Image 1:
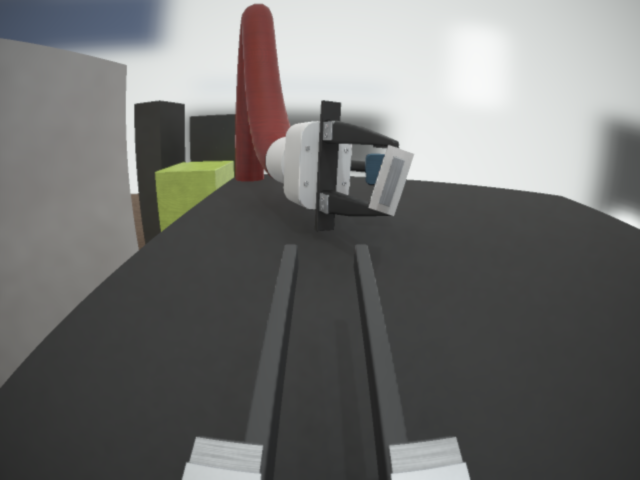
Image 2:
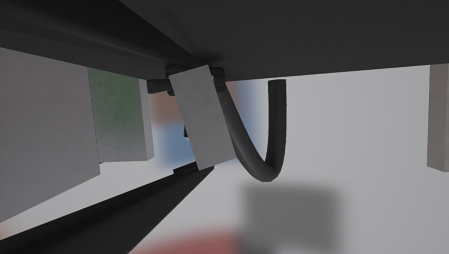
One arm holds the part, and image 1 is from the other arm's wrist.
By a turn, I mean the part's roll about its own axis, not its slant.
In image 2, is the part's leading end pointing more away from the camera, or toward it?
Away
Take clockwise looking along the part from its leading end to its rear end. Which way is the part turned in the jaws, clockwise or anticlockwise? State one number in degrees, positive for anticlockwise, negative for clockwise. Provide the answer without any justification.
-13.0
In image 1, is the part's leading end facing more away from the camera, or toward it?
Toward
